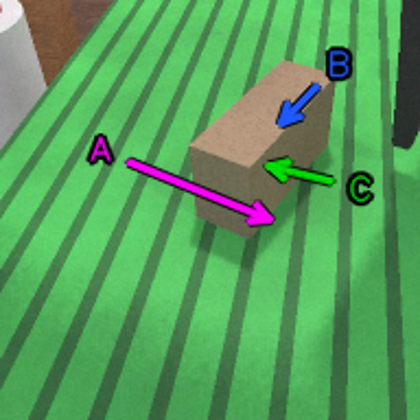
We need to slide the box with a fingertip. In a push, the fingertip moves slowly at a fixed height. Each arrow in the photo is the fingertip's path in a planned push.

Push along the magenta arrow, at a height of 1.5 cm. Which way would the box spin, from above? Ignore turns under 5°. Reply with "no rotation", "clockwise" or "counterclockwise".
counterclockwise

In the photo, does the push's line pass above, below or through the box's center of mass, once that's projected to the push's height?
Below it

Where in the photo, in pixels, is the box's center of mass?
(267, 144)

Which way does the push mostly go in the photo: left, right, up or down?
right

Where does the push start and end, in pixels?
From (129, 162) to (269, 219)
